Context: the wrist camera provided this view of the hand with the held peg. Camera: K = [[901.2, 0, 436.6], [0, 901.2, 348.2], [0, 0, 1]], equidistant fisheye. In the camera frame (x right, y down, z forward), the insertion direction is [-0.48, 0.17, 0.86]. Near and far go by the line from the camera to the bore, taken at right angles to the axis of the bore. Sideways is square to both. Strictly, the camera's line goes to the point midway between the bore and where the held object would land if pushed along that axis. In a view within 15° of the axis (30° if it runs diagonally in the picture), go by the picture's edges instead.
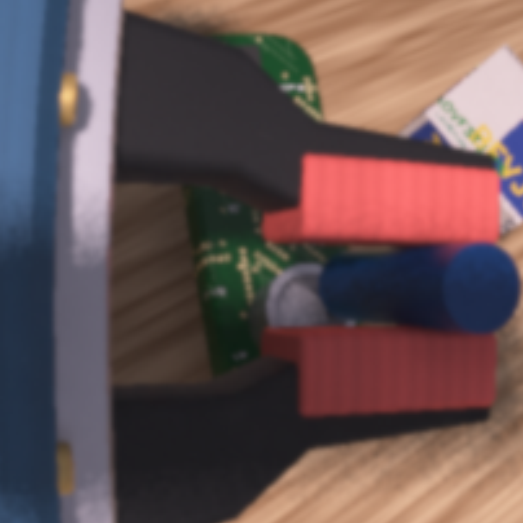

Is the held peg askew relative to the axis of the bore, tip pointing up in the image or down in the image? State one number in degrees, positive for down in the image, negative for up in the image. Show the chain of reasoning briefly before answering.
Tip at (350, 285)
30 mm back along its center line: (451, 287)
If it were straight, that would be at (451, 228)
The difference has a component of 51.2 px down in the image
At about 8.44 px/mm, that's 51.2 / 8.44 = 6.1 mm
Its back end leans asin(6.1 / 30) = 12° that way, so its tip points up in the image
Answer: -12

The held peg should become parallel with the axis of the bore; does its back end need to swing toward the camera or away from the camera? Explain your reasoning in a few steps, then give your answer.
Tip at (350, 285)
30 mm back along its center line: (451, 287)
If it were straight, that would be at (451, 228)
The difference has a component of 24.6 px toward the camera
At about 7.01 px/mm, that's 24.6 / 7.01 = 3.5 mm
Its back end leans asin(3.5 / 30) = 7° that way, so its tip points away from the camera
Answer: away
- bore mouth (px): (312, 310)
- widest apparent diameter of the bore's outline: 77 px
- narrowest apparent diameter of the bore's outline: 70 px
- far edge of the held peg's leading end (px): (378, 270)
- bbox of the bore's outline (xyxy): [275, 272, 347, 348]
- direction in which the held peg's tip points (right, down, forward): [-0.48, -0.07, 0.87]
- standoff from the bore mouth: 18.1 mm
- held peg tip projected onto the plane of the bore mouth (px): (306, 310)
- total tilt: 14°
